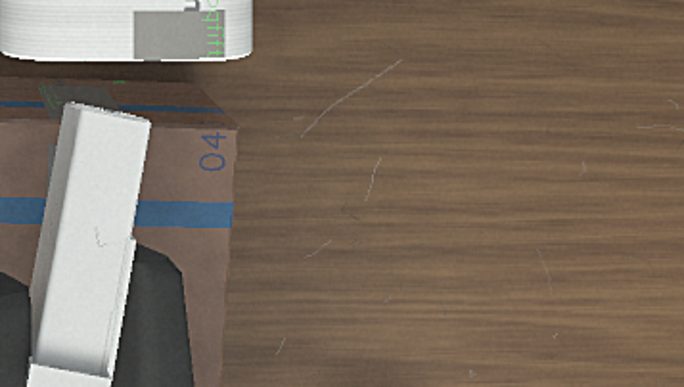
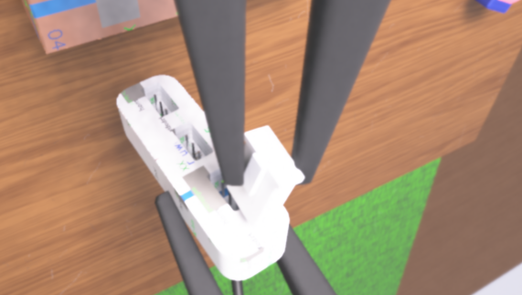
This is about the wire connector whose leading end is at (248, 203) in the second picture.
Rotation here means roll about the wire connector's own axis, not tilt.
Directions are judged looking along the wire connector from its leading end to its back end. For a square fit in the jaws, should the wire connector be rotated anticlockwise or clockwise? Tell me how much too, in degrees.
29° anticlockwise

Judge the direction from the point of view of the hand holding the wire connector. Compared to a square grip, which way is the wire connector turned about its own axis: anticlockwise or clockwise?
anticlockwise

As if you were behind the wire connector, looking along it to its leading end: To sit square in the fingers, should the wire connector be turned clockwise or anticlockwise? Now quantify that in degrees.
29° clockwise
